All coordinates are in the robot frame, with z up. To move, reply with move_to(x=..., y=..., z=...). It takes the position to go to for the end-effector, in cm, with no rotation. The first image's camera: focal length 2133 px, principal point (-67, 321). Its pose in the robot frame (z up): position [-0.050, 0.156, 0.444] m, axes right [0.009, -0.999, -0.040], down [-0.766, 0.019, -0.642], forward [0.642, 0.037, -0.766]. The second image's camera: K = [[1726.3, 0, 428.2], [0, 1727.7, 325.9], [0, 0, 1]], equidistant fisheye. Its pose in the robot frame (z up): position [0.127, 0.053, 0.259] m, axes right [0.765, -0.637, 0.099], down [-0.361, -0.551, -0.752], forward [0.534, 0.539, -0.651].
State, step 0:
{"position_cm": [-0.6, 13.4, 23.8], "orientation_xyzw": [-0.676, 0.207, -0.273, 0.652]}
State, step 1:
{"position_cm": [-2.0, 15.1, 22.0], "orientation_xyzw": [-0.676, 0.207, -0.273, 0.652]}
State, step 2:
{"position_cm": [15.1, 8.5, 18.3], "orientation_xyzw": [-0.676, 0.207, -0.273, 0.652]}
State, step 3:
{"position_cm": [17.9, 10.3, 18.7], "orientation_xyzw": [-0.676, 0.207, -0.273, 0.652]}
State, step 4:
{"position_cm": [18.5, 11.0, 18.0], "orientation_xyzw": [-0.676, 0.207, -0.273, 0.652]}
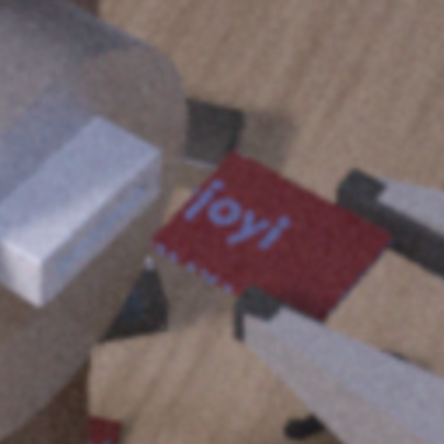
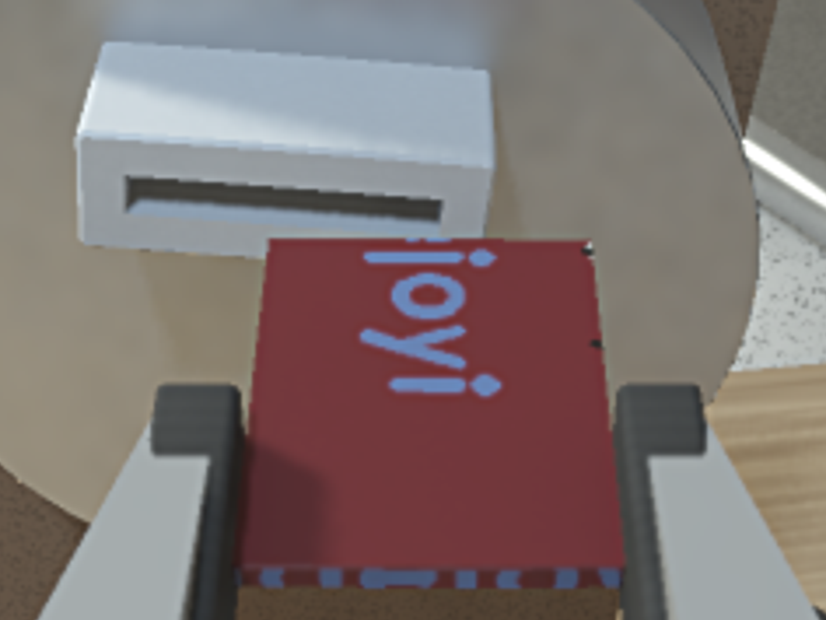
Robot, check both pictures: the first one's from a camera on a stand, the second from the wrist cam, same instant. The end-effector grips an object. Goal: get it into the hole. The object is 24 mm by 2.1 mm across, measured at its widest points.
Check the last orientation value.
[-0.676, 0.207, -0.273, 0.652]

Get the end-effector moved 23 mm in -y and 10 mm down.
move_to(x=18.5, y=8.7, z=17.0)

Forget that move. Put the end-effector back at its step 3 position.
move_to(x=17.9, y=10.3, z=18.7)

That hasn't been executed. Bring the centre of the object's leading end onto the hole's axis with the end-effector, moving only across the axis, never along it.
move_to(x=17.6, y=11.7, z=17.5)
